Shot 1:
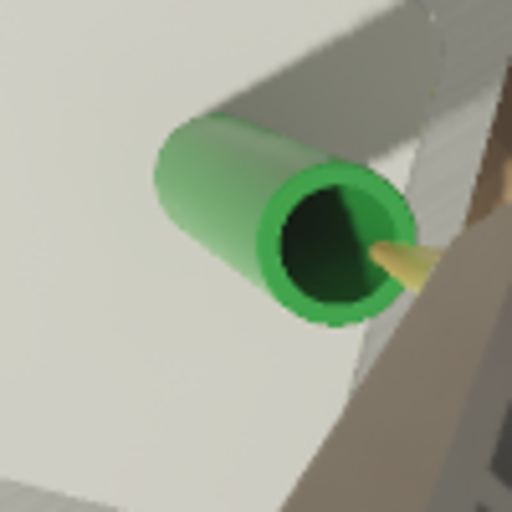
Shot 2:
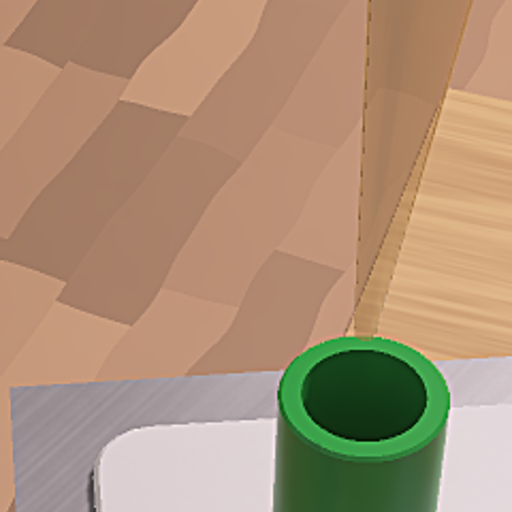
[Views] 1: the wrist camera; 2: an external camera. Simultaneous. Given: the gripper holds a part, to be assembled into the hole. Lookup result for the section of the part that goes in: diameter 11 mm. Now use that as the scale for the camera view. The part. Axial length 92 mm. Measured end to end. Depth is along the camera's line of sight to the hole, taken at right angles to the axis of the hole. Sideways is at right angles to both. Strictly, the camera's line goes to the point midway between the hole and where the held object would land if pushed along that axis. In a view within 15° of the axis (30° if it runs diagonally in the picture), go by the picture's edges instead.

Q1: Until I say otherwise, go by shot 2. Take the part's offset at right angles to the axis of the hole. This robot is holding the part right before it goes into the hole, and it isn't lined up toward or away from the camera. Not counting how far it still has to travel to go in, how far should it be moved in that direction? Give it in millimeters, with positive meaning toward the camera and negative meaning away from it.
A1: -1.4 mm
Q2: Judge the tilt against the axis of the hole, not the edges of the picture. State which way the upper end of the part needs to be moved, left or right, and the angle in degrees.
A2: Left, 3.2 degrees
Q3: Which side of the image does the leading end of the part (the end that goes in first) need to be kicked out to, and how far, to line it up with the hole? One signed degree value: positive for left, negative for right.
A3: -3.2°
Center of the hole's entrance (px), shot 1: (339, 245)
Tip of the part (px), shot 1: (380, 251)
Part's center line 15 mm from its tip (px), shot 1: (426, 271)
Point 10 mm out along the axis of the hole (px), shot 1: (368, 261)
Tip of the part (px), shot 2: (364, 333)
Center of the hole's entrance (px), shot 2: (364, 394)
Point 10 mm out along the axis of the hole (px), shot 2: (370, 327)
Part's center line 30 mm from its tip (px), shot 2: (402, 104)
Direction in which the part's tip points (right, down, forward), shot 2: [-0.05, 0.61, 0.79]
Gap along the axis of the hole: 10.6 mm
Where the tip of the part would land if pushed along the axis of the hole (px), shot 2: (358, 404)
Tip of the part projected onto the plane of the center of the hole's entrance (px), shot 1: (349, 235)
